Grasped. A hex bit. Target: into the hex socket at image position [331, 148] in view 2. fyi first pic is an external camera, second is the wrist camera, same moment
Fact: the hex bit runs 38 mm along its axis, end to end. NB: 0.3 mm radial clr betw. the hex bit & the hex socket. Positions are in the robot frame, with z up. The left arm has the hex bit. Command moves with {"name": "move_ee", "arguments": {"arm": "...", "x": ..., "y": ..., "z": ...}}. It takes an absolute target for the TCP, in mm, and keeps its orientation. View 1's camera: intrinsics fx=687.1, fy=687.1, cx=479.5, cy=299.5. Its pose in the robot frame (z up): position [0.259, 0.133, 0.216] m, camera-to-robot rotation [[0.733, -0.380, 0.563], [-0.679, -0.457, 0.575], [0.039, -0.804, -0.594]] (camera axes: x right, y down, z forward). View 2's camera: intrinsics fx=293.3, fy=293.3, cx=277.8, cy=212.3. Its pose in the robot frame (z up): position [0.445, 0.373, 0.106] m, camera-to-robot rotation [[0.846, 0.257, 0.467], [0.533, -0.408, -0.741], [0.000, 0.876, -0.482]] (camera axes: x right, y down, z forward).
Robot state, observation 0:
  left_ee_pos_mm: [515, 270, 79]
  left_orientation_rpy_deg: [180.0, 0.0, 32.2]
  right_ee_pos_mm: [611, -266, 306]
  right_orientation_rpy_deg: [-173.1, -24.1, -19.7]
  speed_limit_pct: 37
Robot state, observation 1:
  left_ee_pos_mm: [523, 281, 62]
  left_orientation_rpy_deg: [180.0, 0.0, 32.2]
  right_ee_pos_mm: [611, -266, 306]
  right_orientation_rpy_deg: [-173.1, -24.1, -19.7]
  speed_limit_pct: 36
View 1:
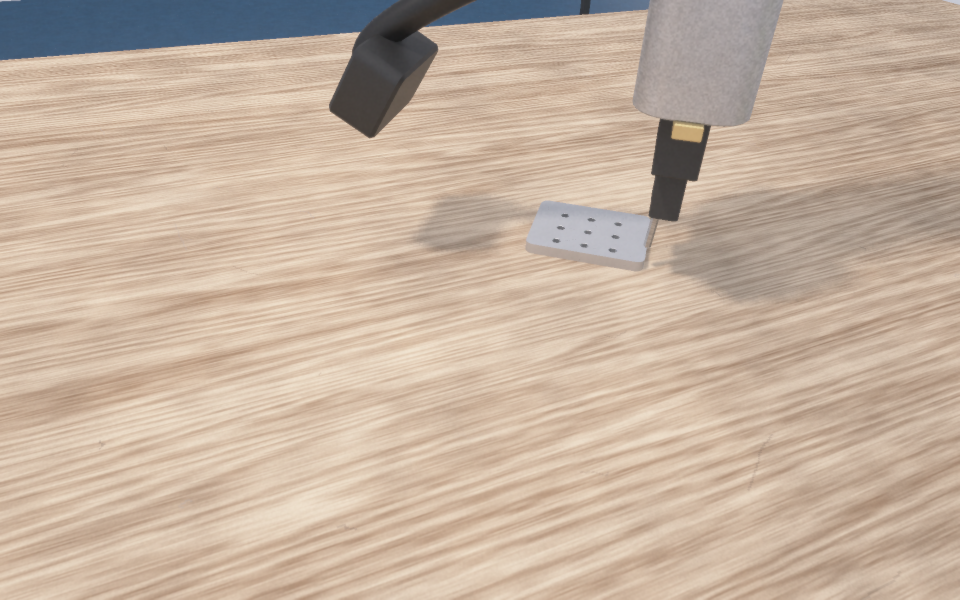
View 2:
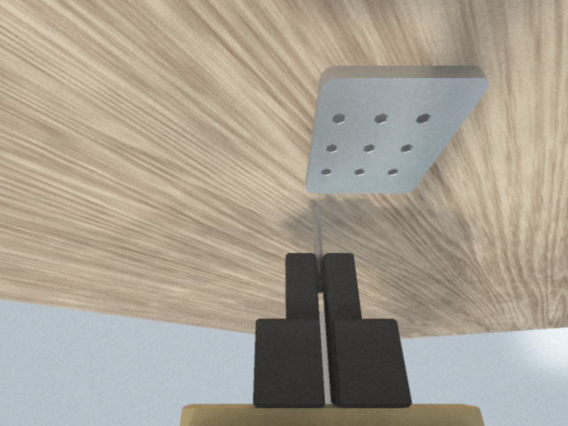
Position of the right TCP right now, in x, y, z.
[611, -266, 306]
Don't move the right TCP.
{"name": "move_ee", "arguments": {"arm": "right", "x": 611, "y": -266, "z": 306}}
